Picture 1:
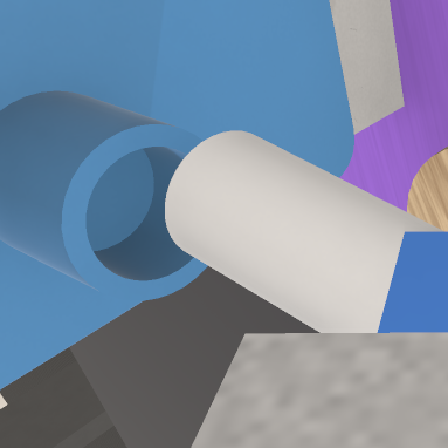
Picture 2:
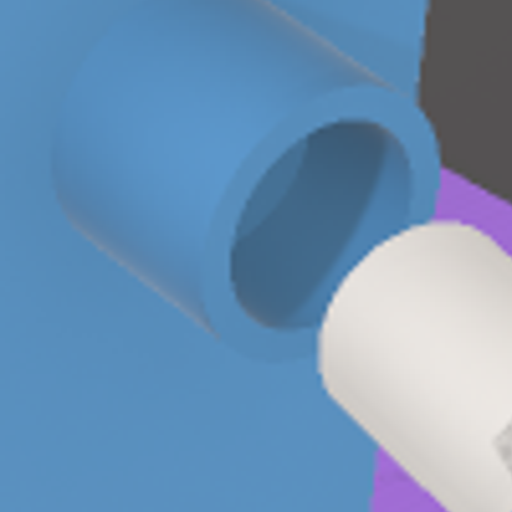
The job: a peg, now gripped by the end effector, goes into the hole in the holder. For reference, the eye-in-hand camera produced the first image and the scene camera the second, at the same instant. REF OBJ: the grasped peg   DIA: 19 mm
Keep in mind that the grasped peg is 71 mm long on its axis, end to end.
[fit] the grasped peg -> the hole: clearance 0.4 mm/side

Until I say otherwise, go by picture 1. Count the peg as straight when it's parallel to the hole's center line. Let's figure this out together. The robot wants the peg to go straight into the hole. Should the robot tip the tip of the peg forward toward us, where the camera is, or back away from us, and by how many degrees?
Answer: Back away from us, 5 degrees.
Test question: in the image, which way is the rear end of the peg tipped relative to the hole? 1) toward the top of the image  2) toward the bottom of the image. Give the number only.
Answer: 2
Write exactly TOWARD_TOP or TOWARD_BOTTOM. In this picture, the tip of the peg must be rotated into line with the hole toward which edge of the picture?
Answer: TOWARD_BOTTOM
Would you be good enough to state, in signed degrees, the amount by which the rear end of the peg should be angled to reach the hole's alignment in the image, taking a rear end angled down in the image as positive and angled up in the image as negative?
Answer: -6°
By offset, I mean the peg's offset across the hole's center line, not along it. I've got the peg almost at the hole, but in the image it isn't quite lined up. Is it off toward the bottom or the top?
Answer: top
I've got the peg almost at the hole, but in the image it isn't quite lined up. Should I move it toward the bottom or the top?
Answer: bottom
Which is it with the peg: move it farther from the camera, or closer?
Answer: Move it closer to the camera, 1.4 mm.
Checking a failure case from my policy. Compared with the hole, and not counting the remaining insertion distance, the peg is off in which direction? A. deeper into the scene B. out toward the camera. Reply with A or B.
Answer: A
